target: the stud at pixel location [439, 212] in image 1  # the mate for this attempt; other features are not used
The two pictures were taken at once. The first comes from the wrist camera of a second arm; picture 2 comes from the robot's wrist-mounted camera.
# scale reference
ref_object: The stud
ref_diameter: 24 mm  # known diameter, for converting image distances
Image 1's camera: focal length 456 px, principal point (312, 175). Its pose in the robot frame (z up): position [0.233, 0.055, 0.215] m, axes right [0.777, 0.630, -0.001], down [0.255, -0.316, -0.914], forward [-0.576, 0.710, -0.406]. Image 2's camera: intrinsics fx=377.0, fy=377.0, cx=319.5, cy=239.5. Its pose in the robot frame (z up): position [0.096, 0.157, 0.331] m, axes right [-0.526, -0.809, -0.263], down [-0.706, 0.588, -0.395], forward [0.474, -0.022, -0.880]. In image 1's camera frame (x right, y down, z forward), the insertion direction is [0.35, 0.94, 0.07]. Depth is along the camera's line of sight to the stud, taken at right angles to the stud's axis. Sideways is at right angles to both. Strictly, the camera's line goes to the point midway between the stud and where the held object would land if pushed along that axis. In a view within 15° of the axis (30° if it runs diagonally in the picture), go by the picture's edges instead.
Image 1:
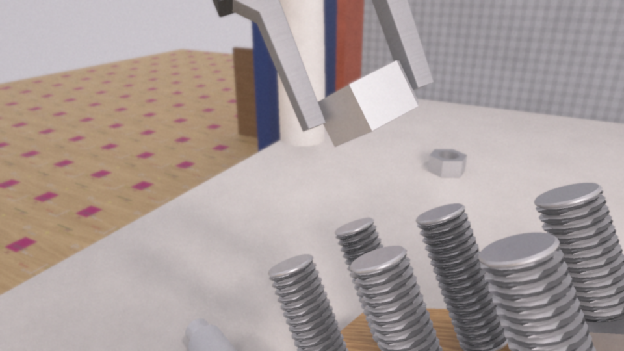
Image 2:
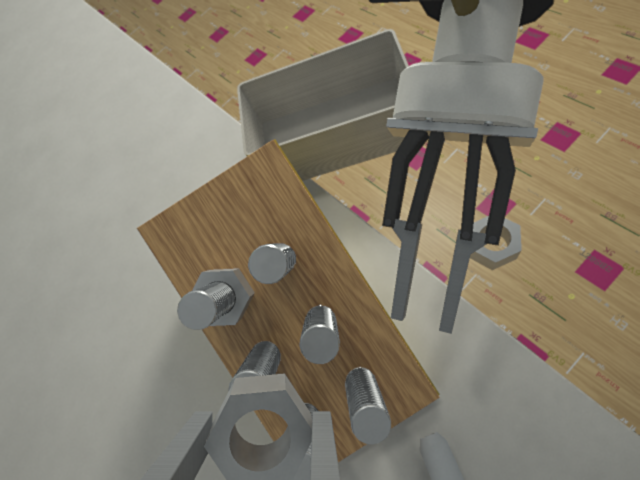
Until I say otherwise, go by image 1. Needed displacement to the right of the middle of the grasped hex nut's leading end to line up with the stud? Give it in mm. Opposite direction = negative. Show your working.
Leading end at (377, 124), stud at (439, 212)
Gap along the axis ≈ 48.4 mm
Pushed straight on, it lands at (414, 226)
Its miss has a component of 28.1 px to the left
Scale that way ≈ 2.24 px/mm
Offset = 28.1 / 2.24 = 12.5 mm
Answer: 12.5
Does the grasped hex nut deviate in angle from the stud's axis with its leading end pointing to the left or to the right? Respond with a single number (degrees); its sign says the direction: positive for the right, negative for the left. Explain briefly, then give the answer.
Leading end at (377, 124)
20 mm back along its center line: (357, 82)
If it were straight, that would be at (362, 80)
The difference has a component of 5.1 px to the left
At about 2.33 px/mm, that's 5.1 / 2.33 = 2.2 mm
Its rear end leans asin(2.2 / 20) = 6° that way, so its leading end points to the right
Answer: 6
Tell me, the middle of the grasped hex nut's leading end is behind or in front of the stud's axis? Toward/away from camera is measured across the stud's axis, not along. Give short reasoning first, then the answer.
Image 1: leading end at (377, 124), stud at (439, 212)
Image 2: leading end at (262, 417), stud at (248, 390)
Let g be the gap along the axis, d the offset away from image 1's camera, and s the offset to the right in image 1
s ≈ -12.5 mm
In image 1 it looks 44.1 mm out along the axis: 0.97 g + 0.23 d + 0.01 s = 44.1
In image 2 it looks 7.3 mm out along the axis: 0.41 g + 0.91 d + 0.08 s = 7.3
Solving: g = 48.6 mm, d = -12.8 mm
Answer: in front
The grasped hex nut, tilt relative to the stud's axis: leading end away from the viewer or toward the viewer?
away
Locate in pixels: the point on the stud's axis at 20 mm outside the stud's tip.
(424, 171)
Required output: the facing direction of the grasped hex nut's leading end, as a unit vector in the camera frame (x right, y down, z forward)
[0.46, 0.88, 0.11]
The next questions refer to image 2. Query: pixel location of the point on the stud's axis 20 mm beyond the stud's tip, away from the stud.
(240, 405)
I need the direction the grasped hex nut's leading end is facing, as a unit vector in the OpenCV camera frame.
[-0.11, 0.02, 0.99]
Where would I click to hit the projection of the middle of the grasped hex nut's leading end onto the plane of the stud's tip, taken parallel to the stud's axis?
(275, 378)
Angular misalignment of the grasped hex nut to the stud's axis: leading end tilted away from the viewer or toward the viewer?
away
